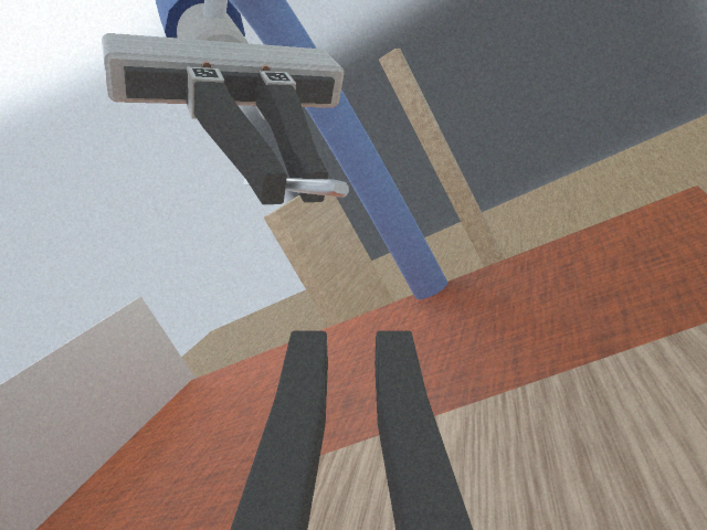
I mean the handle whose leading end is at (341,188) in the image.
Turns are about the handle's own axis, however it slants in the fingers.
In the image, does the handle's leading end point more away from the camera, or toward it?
toward
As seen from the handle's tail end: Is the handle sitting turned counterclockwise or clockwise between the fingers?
counterclockwise
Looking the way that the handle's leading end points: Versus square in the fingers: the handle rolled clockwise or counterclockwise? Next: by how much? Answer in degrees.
counterclockwise, 13 degrees
